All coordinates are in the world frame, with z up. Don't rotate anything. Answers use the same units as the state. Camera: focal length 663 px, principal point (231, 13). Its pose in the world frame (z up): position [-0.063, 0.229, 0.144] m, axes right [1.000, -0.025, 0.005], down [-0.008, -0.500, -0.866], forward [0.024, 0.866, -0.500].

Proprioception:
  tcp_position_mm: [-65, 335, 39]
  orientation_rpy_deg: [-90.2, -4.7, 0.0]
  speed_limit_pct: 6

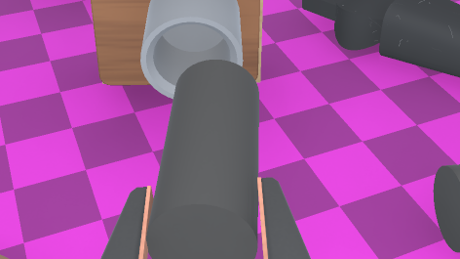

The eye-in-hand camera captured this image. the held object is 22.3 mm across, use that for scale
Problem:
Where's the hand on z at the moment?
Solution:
39 mm

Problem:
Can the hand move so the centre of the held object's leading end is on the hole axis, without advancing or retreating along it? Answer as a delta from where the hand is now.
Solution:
[-7, 0, -1]
